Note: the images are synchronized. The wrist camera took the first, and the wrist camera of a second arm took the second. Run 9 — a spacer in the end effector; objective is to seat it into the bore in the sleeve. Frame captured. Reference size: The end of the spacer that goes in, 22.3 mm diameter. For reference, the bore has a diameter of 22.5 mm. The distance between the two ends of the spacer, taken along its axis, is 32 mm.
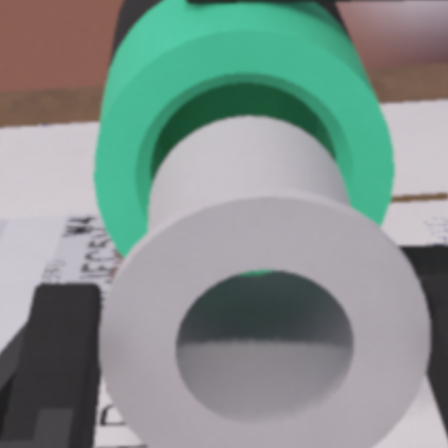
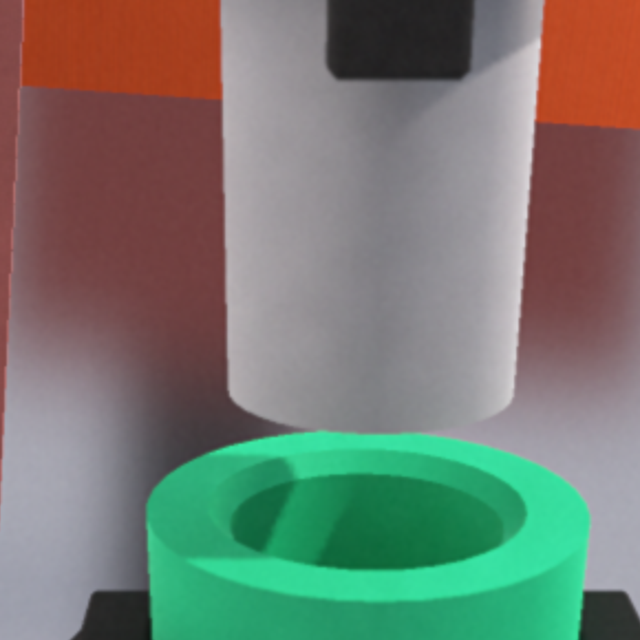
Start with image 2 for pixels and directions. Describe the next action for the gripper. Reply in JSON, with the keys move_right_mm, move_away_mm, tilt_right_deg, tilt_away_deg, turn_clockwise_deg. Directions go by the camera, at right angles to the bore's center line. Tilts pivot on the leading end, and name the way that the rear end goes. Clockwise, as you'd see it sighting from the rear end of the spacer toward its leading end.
{"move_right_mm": 0.0, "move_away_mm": 0.0, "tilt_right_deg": 0, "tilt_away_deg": 0, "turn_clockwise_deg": 0}
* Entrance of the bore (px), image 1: [244, 178]
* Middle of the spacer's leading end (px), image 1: [248, 210]
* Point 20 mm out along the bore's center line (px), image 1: [252, 249]
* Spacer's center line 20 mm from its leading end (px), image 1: [257, 291]
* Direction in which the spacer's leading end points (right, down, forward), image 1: [-0.01, -0.46, 0.89]
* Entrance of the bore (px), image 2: [366, 503]
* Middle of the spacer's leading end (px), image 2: [370, 387]
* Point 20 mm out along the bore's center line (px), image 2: [373, 256]
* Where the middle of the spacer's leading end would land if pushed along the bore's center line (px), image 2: [366, 503]
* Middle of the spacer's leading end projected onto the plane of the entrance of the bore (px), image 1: [244, 178]
